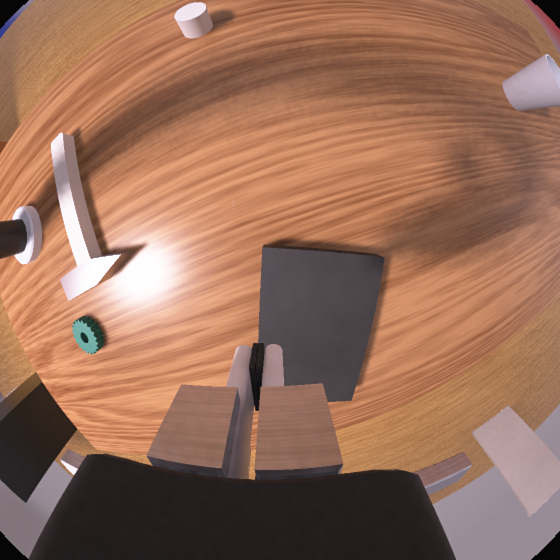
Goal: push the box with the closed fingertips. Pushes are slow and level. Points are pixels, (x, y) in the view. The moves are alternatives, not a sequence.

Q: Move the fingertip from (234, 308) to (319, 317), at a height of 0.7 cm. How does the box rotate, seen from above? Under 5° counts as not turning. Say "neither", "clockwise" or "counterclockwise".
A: clockwise

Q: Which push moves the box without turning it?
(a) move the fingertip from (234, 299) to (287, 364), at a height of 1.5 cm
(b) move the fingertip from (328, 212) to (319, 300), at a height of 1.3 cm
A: (b)

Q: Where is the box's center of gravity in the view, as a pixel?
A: (314, 334)

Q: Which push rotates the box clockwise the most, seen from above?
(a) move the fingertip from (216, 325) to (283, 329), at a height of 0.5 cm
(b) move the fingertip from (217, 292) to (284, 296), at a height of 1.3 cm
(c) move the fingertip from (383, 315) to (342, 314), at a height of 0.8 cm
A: (b)

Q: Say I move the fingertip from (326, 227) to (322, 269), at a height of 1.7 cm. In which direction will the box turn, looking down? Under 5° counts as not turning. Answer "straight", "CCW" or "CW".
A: straight

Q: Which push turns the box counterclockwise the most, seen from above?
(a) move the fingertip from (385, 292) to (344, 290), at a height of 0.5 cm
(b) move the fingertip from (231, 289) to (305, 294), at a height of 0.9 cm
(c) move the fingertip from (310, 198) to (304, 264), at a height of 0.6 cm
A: (a)
